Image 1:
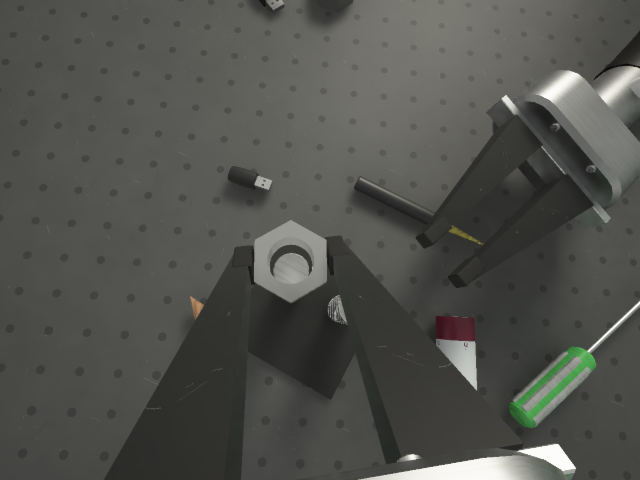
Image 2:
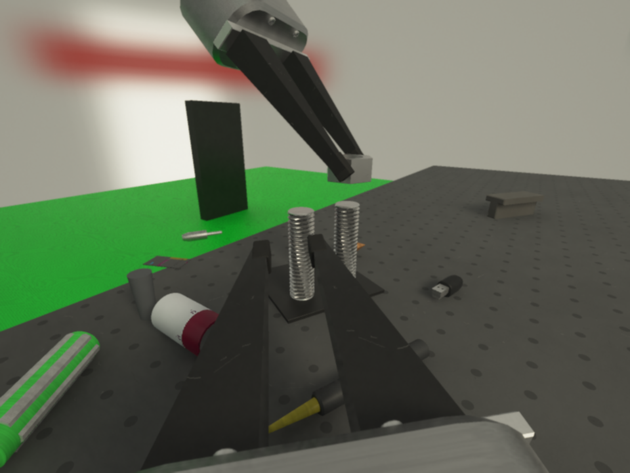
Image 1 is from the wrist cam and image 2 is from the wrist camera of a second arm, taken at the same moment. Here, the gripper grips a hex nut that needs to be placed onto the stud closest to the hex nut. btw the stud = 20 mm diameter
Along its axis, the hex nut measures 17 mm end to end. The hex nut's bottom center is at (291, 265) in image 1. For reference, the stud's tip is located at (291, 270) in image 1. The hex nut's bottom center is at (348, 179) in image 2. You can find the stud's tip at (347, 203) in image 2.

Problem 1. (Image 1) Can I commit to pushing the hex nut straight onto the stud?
Yes. It's lined up and straight, so push it straight on.

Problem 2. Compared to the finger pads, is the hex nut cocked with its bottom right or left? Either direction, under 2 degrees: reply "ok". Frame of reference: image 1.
ok
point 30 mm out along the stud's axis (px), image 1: (290, 262)
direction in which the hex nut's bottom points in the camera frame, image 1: [-0.07, 0.21, 0.98]
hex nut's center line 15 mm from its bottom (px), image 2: (349, 159)
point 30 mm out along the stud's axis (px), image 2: (348, 164)
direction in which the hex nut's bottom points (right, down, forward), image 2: [0.00, 0.93, 0.36]
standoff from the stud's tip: 19.1 mm
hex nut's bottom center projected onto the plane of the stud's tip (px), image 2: (347, 203)
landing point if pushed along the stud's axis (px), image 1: (291, 270)
